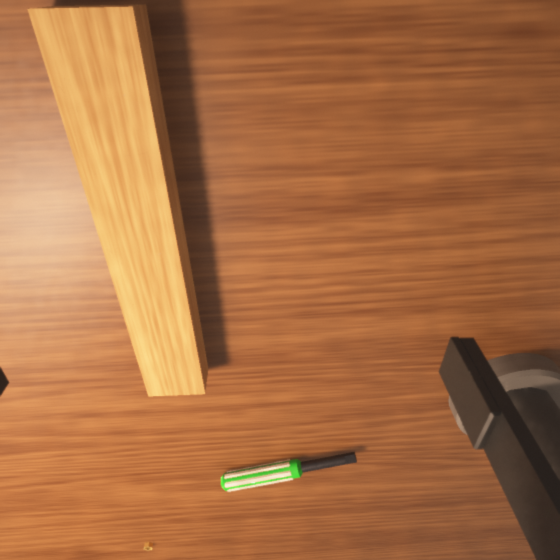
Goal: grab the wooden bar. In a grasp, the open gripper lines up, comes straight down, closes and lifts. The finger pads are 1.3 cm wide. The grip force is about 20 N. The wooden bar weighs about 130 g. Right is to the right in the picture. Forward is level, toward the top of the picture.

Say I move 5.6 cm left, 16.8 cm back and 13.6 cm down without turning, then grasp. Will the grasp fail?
No

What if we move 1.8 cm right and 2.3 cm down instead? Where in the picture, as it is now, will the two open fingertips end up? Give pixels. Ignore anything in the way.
[107, 301] and [476, 295]

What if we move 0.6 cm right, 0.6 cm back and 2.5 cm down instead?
[72, 316] and [429, 309]
